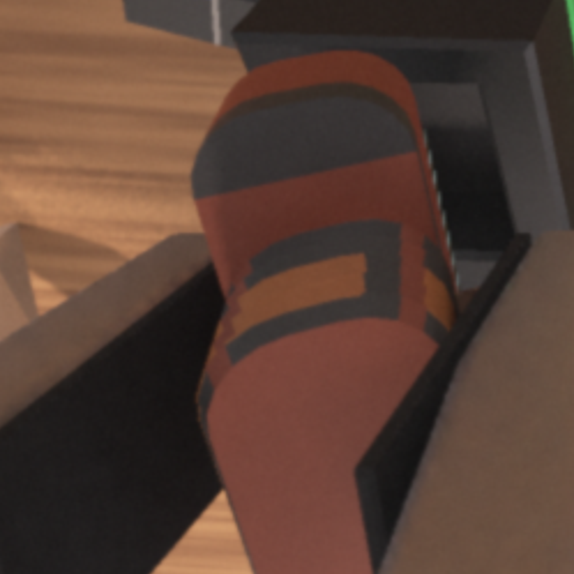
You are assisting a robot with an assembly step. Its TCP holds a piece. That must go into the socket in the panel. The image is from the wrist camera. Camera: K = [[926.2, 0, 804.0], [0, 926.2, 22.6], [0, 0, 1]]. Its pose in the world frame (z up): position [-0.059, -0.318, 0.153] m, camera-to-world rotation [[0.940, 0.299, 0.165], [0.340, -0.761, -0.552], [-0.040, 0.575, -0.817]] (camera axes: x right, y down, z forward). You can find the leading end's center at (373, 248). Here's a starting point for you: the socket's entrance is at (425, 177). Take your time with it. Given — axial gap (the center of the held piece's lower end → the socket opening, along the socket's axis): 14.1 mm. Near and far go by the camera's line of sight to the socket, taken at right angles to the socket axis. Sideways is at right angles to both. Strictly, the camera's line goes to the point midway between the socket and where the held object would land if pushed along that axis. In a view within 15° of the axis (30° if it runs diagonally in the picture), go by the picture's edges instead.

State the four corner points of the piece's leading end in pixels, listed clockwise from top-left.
(269, 163), (422, 131), (465, 323), (327, 362)
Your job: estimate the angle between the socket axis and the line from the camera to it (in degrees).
50°
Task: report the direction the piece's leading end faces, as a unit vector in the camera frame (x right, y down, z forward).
[-0.38, -0.27, 0.88]
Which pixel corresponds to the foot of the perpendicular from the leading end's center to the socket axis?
(379, 264)
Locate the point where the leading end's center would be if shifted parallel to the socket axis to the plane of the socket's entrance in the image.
(420, 162)
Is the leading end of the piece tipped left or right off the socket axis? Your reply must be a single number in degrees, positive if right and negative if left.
-12
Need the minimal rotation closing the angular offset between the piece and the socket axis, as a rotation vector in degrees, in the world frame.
[25, -18, 0]
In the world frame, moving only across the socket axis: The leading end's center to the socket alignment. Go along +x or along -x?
+x
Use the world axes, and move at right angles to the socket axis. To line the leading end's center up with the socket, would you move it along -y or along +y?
-y
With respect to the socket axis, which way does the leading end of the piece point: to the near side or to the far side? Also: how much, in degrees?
Far side, 28°
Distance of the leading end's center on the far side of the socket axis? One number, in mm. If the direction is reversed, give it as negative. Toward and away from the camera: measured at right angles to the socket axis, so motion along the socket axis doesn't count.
-2
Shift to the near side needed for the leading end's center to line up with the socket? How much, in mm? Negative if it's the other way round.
-2
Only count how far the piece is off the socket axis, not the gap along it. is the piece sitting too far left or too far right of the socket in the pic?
too far left
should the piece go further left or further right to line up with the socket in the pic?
further right
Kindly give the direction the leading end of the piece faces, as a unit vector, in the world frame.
[-0.29, -0.41, -0.86]
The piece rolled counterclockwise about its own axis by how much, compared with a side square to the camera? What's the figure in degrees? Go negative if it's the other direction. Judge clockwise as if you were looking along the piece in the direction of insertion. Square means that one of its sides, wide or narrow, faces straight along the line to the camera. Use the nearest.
14
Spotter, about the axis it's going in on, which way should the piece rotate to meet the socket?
Clockwise
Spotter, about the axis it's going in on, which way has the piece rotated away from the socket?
Counterclockwise
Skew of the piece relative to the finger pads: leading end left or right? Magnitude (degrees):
Left, 24°
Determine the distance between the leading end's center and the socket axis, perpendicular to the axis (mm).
3 mm
